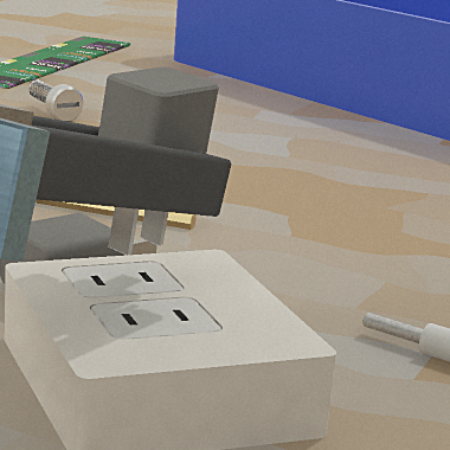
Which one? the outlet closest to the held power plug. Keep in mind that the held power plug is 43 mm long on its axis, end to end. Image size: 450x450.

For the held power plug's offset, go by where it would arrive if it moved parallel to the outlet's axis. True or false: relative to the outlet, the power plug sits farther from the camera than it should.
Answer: True
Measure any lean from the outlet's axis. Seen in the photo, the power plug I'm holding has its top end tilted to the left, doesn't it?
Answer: No
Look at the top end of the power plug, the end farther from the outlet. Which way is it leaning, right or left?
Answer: Right
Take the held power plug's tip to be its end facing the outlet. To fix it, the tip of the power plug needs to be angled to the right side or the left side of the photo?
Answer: It needs to be angled to the right side.
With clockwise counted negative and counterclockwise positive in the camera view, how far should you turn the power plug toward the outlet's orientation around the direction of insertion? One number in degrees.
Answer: -32.7°
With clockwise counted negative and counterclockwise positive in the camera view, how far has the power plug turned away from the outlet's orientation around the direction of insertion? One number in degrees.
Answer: +32.7°
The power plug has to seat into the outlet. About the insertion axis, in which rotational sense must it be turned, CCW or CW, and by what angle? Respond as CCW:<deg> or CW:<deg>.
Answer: CW:32.7
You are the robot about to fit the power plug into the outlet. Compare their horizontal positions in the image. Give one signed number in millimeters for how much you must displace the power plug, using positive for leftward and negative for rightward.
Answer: +3.0 mm
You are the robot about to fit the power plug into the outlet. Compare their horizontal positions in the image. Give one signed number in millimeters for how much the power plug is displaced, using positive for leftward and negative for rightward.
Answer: -3.0 mm
